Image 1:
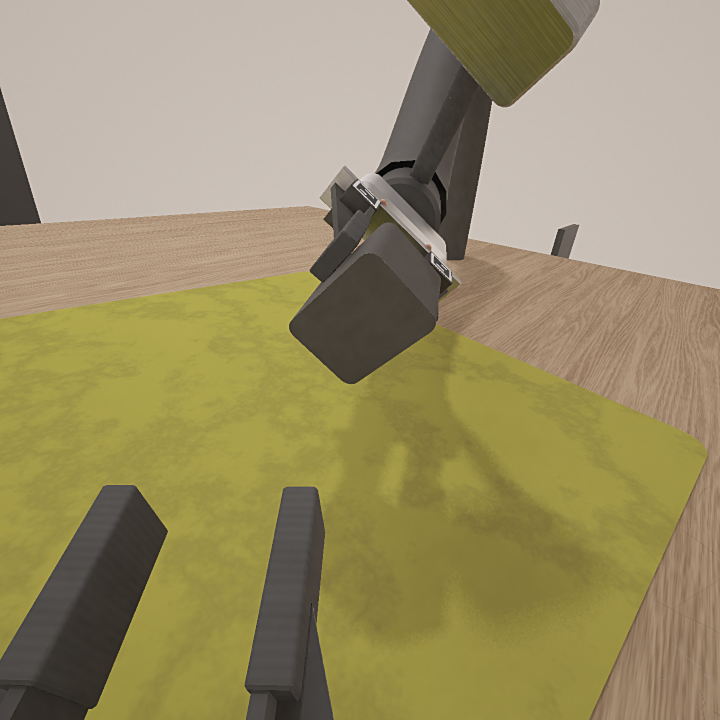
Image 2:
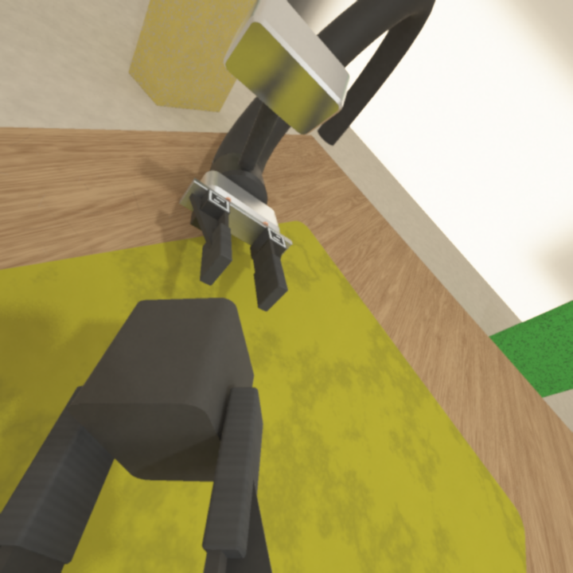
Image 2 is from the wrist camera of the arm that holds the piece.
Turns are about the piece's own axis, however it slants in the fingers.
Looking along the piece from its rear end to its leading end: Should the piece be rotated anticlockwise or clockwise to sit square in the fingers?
clockwise
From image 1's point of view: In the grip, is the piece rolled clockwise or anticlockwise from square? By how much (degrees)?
clockwise, 4.0°
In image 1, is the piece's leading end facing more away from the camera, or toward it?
toward
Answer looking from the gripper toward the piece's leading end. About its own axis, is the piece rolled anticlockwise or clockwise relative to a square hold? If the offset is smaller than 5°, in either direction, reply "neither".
neither
